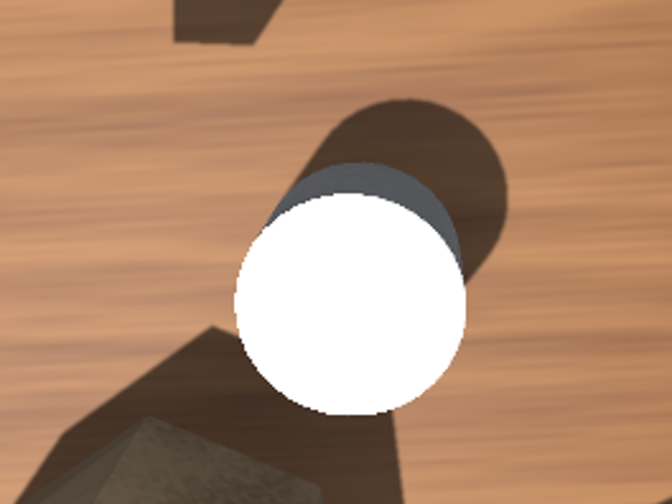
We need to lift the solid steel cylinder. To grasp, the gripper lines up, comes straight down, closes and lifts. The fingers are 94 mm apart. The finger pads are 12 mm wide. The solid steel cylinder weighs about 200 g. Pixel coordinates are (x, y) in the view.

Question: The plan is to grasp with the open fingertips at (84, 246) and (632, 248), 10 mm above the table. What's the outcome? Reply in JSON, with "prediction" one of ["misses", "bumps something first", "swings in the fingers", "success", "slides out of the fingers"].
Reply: {"prediction": "success"}
